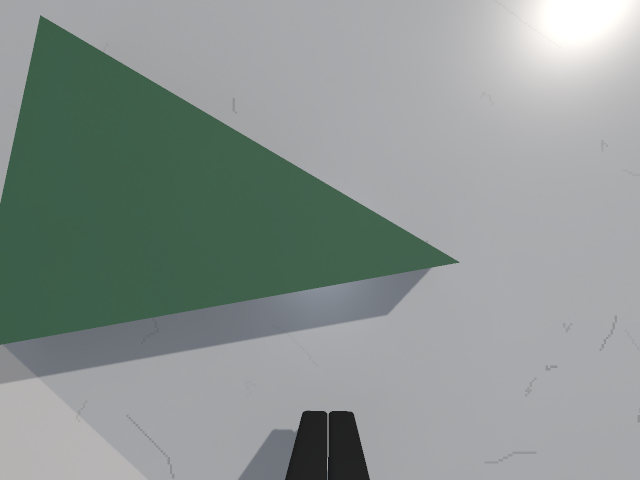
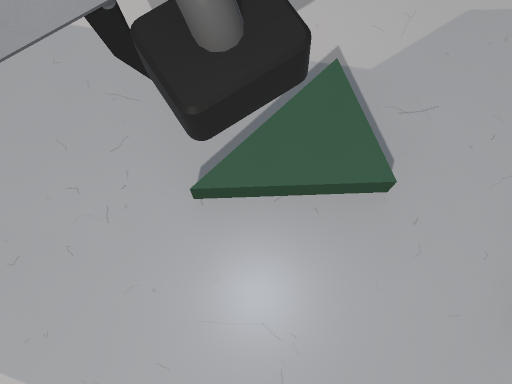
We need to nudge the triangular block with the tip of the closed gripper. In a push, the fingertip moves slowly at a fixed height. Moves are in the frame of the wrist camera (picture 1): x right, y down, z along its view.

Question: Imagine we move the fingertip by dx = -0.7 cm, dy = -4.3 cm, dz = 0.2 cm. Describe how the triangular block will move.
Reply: It slides, and turns counterclockwise by about 20° (seen from above).

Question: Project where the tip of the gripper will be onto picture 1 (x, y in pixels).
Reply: [292, 233]

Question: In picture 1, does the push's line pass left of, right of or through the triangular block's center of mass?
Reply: Right of it
